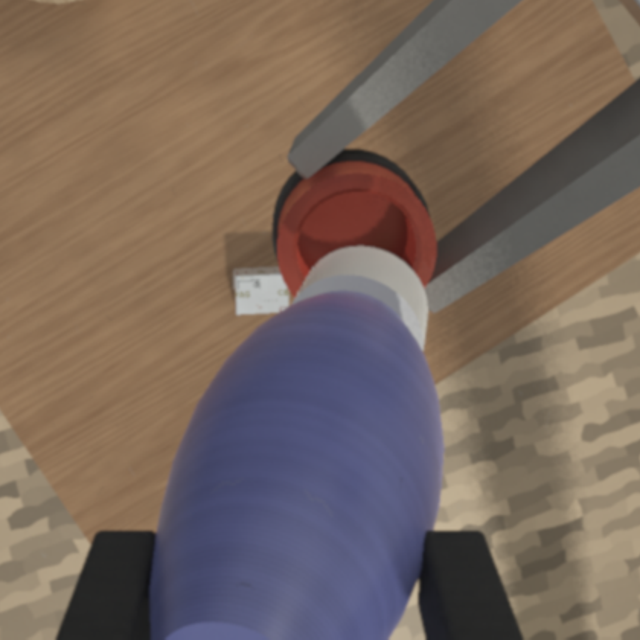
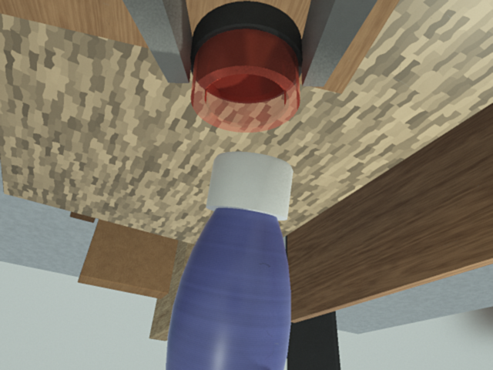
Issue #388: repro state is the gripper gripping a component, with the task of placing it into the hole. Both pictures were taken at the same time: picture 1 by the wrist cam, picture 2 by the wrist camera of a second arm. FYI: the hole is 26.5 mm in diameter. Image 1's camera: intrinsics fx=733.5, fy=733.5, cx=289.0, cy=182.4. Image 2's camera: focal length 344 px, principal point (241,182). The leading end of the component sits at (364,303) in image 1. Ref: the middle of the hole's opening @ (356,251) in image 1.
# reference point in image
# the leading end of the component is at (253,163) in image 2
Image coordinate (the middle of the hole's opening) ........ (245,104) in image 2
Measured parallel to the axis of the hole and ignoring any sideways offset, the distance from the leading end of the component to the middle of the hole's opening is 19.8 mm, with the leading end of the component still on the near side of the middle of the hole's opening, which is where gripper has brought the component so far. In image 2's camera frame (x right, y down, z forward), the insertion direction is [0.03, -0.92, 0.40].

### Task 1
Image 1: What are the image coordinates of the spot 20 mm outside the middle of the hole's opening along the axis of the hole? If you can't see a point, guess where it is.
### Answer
(366,282)
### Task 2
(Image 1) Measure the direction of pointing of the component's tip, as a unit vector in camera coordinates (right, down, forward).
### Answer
[0.23, -0.25, 0.94]
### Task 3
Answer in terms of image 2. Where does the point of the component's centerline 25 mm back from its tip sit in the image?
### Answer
(241,244)
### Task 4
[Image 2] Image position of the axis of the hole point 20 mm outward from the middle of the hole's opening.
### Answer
(243,159)
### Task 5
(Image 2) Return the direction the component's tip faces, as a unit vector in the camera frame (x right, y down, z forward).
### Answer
[0.15, -0.97, 0.20]
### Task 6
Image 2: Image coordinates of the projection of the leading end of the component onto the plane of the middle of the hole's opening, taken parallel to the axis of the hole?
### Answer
(254,110)
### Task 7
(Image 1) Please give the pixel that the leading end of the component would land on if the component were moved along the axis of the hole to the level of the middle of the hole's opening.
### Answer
(355,270)
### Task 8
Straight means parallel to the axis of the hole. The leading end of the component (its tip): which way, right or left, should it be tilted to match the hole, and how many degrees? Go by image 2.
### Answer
Left, 7°
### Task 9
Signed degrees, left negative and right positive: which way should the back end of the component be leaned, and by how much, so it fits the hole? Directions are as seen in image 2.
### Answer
+7°
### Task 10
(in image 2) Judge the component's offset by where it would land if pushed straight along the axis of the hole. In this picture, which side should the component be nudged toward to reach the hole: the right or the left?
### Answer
It should be nudged toward the left.
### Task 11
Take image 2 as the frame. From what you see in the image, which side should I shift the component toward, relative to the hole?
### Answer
The left
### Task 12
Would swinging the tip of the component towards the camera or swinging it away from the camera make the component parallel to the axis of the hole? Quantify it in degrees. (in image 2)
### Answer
12 degrees away
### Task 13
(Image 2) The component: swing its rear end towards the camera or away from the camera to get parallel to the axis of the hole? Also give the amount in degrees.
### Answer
12 degrees towards
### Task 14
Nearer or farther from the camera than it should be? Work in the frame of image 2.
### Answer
farther
